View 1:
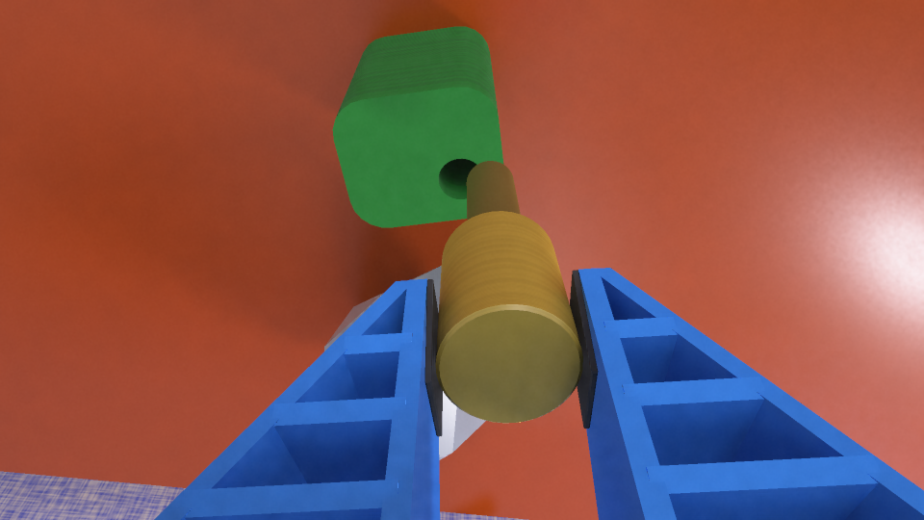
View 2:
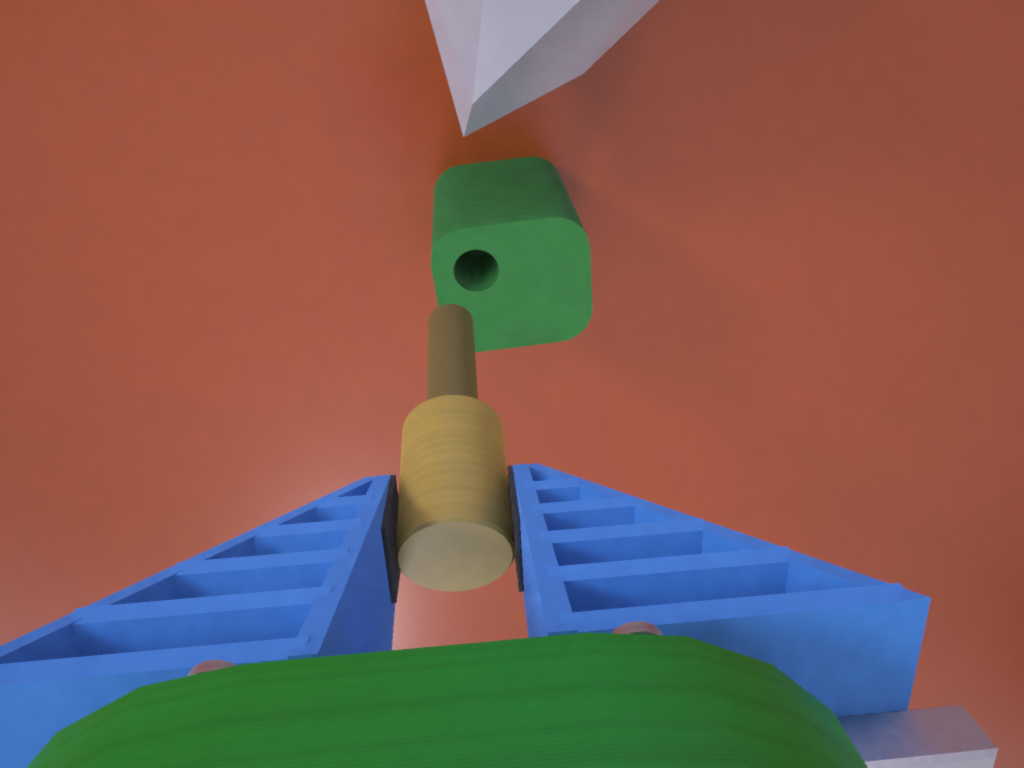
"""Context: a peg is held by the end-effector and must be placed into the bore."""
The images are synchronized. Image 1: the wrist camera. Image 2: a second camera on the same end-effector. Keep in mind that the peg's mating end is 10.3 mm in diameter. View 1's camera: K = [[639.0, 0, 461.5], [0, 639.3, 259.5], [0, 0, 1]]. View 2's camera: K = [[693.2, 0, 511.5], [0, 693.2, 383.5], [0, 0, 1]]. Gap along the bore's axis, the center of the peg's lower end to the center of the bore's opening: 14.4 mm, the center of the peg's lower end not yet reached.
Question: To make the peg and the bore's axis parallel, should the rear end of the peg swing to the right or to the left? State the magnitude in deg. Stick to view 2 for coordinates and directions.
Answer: 0°
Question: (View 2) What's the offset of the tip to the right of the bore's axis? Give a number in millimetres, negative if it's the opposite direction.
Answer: -7
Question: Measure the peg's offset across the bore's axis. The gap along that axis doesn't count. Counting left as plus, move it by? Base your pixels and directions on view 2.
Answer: -7 mm
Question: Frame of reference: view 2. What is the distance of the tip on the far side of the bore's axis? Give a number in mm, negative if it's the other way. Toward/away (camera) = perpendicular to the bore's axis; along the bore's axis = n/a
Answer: 6
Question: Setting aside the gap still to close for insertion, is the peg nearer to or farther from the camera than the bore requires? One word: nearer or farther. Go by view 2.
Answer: farther
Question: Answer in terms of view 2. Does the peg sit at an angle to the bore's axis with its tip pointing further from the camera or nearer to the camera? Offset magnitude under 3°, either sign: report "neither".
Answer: nearer
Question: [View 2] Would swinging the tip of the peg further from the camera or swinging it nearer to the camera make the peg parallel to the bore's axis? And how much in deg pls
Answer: further, 6°
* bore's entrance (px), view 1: (461, 179)
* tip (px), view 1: (490, 183)
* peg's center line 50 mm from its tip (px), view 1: (503, 306)
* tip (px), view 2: (450, 322)
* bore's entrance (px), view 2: (476, 270)
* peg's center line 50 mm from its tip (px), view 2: (454, 486)
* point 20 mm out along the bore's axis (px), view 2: (479, 309)
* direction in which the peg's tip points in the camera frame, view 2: [-0.08, -0.64, 0.76]
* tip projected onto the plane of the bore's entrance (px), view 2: (450, 294)
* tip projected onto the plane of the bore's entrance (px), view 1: (487, 155)
